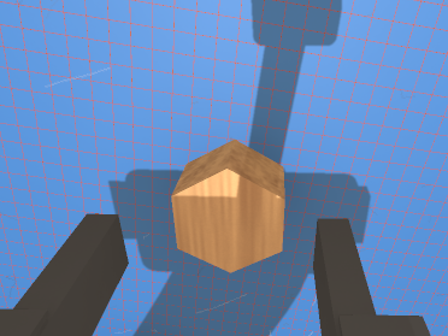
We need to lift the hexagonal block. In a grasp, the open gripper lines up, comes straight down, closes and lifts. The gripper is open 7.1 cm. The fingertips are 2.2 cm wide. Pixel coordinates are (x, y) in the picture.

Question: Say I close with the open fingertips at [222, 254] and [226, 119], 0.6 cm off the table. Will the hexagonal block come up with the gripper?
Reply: Yes.
